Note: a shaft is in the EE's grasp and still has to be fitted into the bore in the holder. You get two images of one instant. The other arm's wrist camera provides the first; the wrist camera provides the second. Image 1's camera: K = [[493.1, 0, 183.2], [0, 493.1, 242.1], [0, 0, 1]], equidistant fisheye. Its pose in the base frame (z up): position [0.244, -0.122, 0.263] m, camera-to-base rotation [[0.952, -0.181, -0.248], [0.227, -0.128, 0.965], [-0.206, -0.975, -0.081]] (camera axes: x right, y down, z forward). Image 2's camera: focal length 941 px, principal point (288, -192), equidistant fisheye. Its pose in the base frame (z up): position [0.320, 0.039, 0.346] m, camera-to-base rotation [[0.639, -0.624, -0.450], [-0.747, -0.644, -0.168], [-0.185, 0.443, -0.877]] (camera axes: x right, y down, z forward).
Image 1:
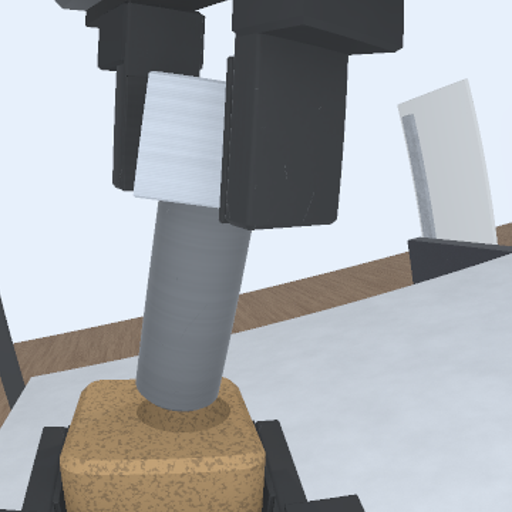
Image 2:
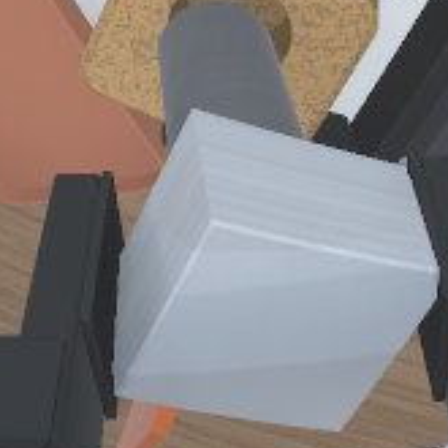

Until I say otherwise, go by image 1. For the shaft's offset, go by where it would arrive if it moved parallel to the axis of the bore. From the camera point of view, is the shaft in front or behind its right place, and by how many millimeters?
Behind, 1.9 mm
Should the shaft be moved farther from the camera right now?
No
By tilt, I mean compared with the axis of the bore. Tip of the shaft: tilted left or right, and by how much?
Left by 9°
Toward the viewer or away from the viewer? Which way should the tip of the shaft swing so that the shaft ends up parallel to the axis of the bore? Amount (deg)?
Toward, 11 degrees
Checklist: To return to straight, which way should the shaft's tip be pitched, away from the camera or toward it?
The tip should be pitched 11° toward the camera.
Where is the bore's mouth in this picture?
(183, 410)
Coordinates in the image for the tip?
(176, 389)
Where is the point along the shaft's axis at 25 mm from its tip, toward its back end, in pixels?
(191, 303)
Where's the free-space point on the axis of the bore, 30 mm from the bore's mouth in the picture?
(181, 298)
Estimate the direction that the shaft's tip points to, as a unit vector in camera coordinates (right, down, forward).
[-0.14, 0.94, 0.30]
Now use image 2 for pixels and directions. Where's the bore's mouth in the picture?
(229, 31)
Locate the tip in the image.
(213, 47)
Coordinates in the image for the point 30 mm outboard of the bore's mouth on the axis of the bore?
(209, 124)
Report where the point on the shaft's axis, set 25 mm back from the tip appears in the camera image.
(230, 120)
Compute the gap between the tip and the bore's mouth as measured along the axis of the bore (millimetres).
5.1 mm
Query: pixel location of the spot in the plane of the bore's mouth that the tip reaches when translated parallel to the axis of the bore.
(217, 33)
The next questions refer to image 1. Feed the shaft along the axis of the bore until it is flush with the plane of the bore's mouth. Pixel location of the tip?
(177, 407)
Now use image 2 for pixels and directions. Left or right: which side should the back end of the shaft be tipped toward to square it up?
Left
